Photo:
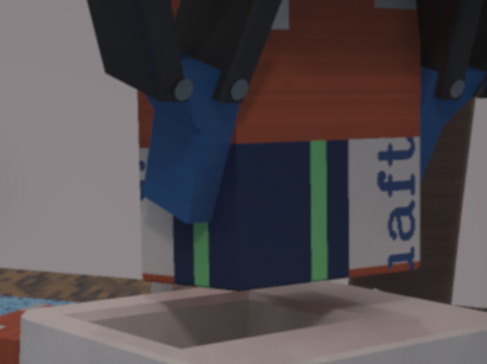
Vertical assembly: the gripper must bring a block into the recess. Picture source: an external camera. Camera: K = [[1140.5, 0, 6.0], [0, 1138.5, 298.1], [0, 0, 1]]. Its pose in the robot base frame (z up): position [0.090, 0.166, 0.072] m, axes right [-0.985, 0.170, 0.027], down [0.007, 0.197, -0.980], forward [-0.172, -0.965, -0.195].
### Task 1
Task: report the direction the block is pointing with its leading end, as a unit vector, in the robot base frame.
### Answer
[-0.05, 0.09, -0.99]
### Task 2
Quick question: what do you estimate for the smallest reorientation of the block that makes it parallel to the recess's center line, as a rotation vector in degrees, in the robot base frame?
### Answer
[-5, -3, 0]
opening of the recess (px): (219, 315)
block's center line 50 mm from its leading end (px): (278, 69)
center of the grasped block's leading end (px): (281, 275)
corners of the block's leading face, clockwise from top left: (146, 281), (316, 262), (415, 269), (238, 291)
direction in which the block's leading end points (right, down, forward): [0.04, 0.99, 0.12]
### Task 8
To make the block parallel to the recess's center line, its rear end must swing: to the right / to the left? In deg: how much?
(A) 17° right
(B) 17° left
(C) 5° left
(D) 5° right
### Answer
D
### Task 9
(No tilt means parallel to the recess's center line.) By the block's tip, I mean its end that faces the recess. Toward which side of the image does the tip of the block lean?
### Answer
Right
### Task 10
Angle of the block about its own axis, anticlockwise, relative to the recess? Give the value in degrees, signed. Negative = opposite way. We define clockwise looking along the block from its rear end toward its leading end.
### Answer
-5
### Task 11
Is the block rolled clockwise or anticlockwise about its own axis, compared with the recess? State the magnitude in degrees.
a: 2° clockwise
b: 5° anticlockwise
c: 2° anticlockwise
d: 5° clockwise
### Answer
d
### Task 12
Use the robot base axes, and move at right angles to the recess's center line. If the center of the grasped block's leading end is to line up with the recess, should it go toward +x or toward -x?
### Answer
+x
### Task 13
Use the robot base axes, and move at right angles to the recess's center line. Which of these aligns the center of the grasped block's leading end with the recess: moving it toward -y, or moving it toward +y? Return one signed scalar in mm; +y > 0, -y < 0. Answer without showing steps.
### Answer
9
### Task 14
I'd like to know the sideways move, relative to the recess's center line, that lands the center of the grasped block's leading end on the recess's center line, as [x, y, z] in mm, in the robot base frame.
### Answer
[18.8, 8.9, 0.0]
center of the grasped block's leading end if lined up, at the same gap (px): (221, 282)
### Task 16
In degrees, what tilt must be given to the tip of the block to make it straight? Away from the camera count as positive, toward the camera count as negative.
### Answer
+3°
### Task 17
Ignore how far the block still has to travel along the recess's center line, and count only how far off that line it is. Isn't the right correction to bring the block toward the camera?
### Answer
Yes
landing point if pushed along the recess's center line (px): (279, 307)
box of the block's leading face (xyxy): [146, 262, 415, 291]
